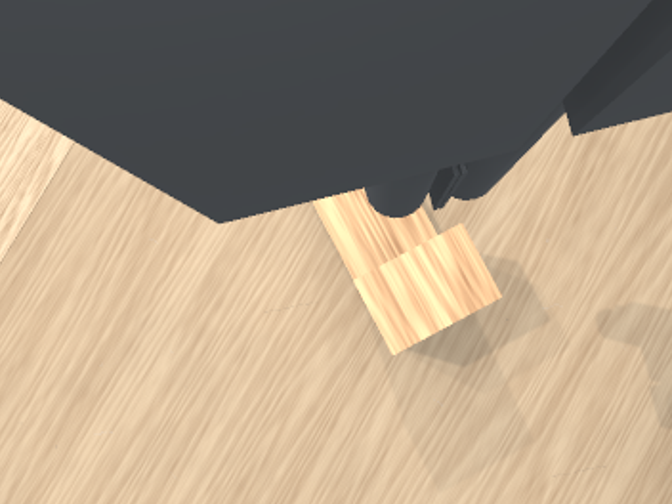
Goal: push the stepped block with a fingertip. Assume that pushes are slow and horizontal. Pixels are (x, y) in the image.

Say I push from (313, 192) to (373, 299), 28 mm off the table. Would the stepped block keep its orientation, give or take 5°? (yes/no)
no
